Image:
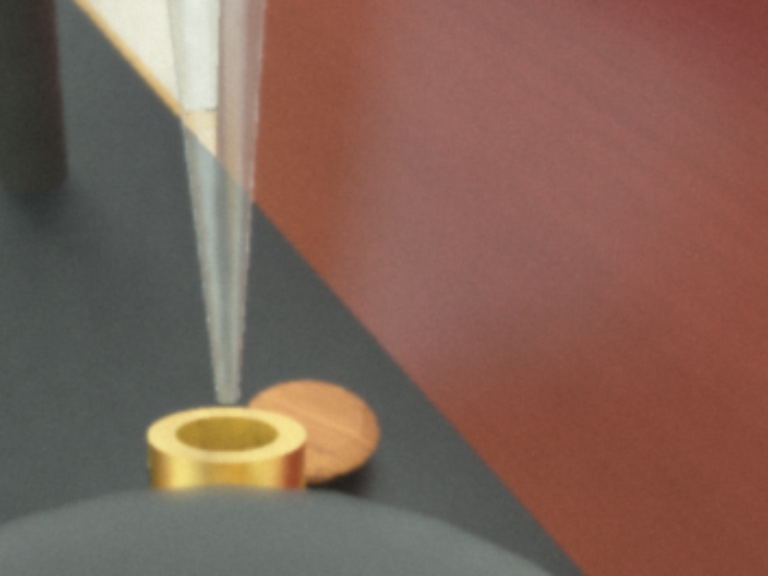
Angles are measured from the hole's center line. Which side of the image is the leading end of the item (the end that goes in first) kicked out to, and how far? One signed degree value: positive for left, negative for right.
-2°
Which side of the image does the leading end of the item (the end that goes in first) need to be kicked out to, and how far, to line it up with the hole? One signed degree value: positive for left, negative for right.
2°
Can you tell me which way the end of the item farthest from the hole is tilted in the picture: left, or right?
Left
